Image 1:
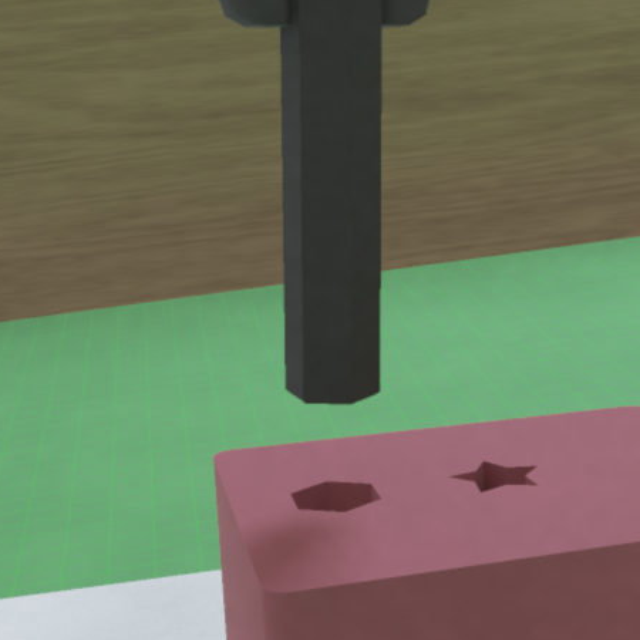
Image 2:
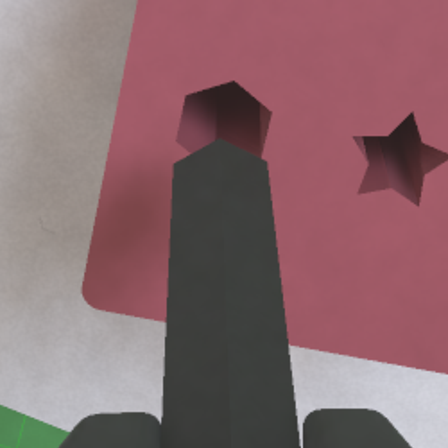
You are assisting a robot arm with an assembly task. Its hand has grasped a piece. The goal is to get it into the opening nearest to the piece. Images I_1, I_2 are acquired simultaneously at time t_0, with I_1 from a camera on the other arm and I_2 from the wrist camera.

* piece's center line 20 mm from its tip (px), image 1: (332, 233)
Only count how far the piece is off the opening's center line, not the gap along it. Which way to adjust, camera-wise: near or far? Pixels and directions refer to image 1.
Far.
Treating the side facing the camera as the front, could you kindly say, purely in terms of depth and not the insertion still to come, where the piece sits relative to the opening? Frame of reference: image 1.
In front of it
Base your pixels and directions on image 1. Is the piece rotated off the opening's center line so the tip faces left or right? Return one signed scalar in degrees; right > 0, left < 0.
-2
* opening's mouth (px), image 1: (335, 496)
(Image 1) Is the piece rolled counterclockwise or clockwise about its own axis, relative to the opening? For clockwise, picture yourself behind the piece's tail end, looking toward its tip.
counterclockwise
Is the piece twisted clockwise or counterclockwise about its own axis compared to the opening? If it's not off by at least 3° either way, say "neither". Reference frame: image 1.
counterclockwise
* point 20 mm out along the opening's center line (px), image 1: (328, 343)
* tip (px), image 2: (220, 185)
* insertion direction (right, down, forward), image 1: [0.00, 0.97, 0.25]
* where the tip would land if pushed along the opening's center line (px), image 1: (338, 498)
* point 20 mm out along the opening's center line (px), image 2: (220, 202)
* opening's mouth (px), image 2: (223, 126)
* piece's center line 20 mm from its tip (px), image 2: (224, 283)
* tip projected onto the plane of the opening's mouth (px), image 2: (222, 134)
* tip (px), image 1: (332, 393)
